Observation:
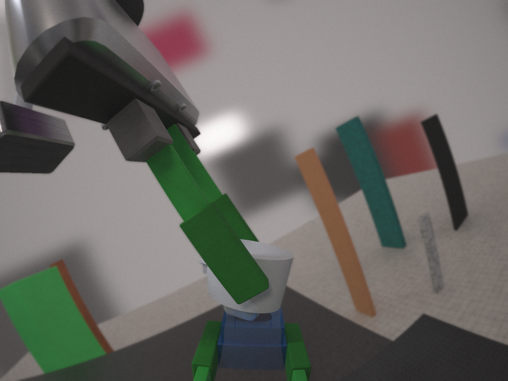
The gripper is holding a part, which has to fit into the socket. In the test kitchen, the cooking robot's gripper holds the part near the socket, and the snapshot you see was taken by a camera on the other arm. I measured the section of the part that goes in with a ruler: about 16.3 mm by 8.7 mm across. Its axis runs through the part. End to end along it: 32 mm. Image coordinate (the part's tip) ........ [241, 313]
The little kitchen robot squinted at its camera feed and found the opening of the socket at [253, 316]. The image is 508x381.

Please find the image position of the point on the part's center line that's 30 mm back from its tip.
[248, 252]

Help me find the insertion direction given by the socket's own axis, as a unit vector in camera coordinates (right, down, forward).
[-0.03, 1.00, 0.05]

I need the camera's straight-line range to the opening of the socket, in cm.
11.7 cm

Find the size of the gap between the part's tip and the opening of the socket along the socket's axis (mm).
1.5 mm

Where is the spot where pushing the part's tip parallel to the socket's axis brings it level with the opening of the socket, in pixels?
[241, 316]

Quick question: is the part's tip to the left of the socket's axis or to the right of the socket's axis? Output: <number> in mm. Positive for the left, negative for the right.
5.4

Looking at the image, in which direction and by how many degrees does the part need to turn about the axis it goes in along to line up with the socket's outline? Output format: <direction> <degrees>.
counterclockwise 20

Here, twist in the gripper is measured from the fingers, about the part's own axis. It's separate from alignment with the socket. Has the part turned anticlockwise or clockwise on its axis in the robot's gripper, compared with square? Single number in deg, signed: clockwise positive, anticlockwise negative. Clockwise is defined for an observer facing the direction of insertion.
20

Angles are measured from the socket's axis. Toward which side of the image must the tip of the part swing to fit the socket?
Right

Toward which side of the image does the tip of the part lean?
Left
